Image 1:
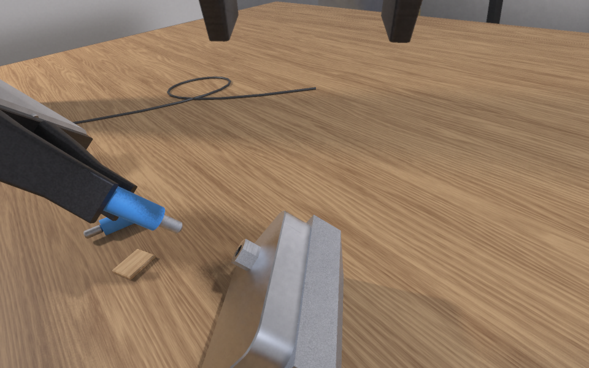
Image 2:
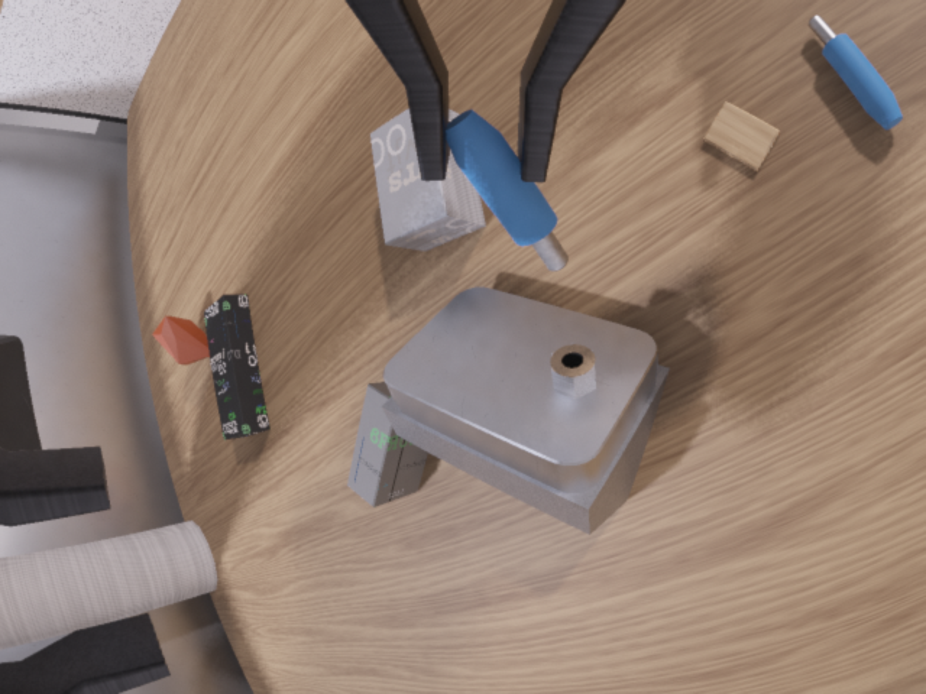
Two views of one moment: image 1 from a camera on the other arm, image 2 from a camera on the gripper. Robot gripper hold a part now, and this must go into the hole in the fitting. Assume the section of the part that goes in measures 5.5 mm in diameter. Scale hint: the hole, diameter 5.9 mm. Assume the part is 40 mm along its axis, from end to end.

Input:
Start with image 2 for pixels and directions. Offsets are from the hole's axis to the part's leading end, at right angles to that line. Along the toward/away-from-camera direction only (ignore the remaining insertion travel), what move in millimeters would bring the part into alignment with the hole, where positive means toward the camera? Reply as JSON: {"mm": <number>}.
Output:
{"mm": 4}
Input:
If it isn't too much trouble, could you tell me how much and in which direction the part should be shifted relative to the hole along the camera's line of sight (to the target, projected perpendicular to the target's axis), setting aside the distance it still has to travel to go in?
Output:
4 mm toward the camera
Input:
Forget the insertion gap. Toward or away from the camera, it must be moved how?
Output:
Toward the camera
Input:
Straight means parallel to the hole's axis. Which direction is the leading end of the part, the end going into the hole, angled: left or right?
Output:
right
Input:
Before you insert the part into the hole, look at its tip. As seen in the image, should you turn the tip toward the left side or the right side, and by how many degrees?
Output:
The left side, 22 degrees
